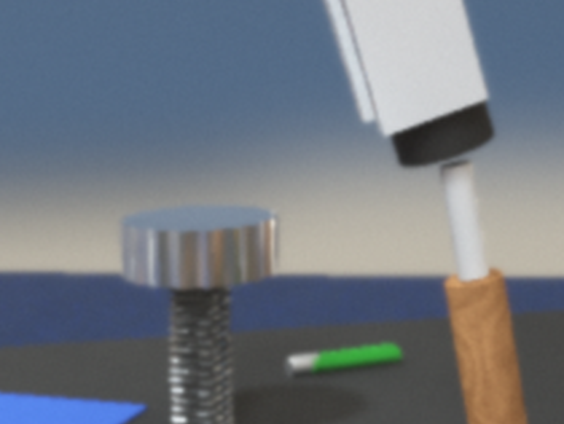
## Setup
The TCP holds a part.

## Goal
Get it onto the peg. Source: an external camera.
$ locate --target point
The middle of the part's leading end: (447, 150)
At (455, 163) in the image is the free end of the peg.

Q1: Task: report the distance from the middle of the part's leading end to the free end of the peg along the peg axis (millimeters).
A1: 2.6 mm
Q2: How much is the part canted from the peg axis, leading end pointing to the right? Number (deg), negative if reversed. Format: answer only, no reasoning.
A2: 7
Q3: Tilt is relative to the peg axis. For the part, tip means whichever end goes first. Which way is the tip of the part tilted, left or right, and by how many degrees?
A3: Right, 7 degrees
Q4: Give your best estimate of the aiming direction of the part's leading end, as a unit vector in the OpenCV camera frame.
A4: [0.35, 0.89, 0.29]
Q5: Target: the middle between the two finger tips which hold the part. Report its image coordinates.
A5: (421, 109)
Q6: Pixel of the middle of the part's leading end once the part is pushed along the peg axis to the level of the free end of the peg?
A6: (449, 164)
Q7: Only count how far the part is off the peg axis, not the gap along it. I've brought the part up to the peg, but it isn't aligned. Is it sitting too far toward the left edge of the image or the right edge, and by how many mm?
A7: The left edge, 1.0 mm
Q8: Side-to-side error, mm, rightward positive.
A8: -1.0 mm
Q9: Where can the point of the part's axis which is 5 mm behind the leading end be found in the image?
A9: (439, 123)
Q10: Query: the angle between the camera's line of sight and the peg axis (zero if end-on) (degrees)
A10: 79 degrees
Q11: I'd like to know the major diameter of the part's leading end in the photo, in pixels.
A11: 101 px
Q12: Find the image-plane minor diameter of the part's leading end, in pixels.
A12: 19 px
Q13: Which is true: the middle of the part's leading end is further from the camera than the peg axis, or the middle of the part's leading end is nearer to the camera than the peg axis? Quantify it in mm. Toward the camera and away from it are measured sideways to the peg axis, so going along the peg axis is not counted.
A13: Can't tell exactly from this view: somewhere between 4.0 mm nearer and 7.0 mm further. A closer look or another angle would help.
